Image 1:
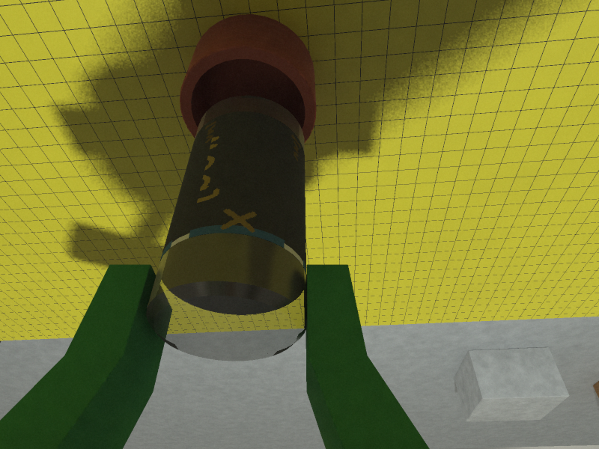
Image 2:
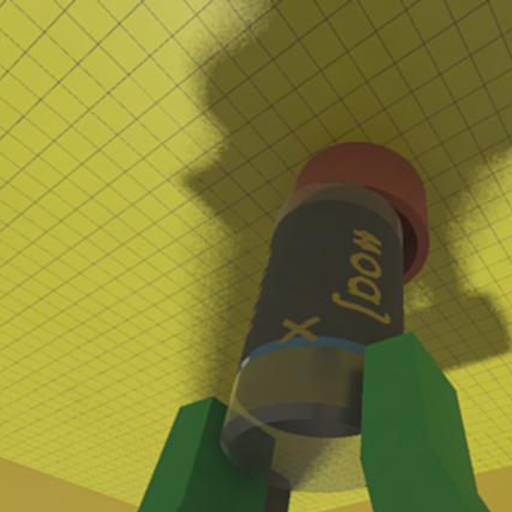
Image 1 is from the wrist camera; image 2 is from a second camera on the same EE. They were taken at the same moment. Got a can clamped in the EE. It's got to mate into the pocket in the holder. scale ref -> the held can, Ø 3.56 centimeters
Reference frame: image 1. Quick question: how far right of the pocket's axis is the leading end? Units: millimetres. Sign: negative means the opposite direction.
2.2

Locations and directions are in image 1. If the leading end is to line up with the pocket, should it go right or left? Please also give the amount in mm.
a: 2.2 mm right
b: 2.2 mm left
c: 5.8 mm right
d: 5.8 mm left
b

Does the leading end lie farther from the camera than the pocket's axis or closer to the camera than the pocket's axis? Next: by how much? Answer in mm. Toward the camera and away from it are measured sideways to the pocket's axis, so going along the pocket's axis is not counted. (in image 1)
Farther, 8.6 mm

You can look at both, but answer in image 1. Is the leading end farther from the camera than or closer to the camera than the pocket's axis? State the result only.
Farther
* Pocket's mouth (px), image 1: [248, 113]
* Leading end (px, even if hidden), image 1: [251, 139]
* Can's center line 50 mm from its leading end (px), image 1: [236, 259]
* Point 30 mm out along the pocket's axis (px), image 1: [239, 175]
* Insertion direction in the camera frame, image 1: [0.00, -0.75, 0.66]
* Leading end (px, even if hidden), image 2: [340, 230]
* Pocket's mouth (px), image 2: [357, 247]
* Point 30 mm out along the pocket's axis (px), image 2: [351, 322]
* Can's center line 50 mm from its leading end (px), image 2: [323, 374]
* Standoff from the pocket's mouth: 1.9 mm
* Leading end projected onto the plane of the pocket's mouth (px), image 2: [340, 226]
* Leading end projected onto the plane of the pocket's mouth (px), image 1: [252, 136]

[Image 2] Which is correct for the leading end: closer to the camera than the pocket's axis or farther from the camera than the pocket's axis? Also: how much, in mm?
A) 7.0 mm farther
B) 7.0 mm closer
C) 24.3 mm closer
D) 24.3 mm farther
B

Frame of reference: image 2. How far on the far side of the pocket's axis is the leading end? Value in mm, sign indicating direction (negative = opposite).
-7.0
